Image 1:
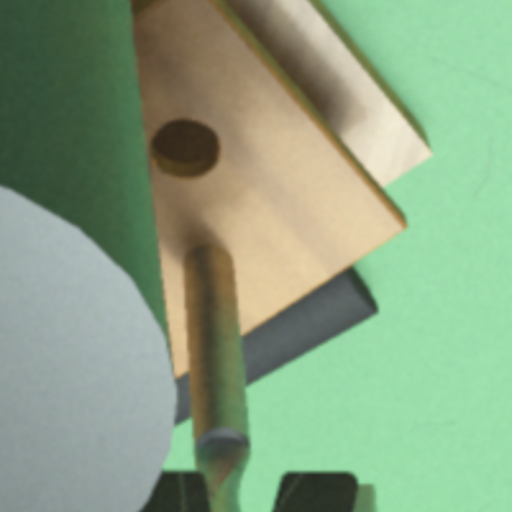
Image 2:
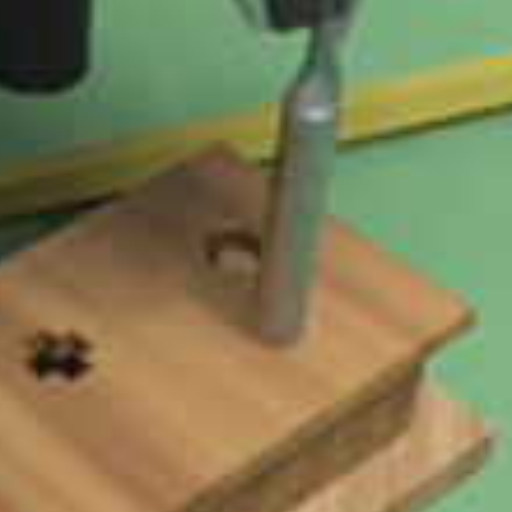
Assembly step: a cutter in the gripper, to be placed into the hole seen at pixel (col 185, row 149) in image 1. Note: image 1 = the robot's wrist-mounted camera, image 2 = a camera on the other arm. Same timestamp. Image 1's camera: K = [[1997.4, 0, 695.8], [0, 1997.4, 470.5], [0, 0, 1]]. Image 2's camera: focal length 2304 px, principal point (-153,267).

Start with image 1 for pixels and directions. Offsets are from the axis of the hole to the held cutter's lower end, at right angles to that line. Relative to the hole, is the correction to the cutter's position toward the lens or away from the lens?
Toward the lens
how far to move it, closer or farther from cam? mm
closer, 12.6 mm
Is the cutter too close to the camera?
No.
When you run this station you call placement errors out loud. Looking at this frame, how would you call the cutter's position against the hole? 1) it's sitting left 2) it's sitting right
2
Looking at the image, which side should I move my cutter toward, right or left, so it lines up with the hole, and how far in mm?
Left, 1.0 mm
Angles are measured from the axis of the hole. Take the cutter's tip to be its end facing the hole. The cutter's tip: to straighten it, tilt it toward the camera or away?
Away, by 3°.
